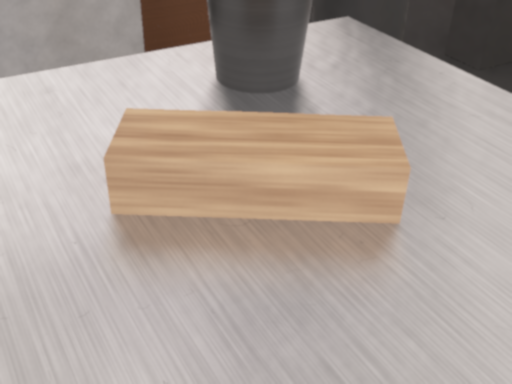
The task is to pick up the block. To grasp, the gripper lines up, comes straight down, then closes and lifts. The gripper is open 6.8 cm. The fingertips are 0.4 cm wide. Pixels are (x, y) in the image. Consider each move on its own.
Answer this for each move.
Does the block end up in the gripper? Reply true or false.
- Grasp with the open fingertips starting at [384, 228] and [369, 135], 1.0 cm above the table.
true
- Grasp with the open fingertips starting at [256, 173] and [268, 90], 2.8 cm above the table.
false
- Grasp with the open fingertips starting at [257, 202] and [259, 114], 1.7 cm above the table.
true
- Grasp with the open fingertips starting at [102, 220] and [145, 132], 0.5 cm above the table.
true
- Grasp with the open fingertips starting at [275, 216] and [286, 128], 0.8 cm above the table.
true
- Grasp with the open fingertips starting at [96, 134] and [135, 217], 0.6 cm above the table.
false
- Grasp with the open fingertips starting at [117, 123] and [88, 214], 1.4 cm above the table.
false
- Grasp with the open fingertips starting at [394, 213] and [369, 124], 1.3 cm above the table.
true
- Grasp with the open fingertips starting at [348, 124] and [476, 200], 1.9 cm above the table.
false
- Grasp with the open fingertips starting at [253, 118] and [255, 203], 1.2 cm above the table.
true
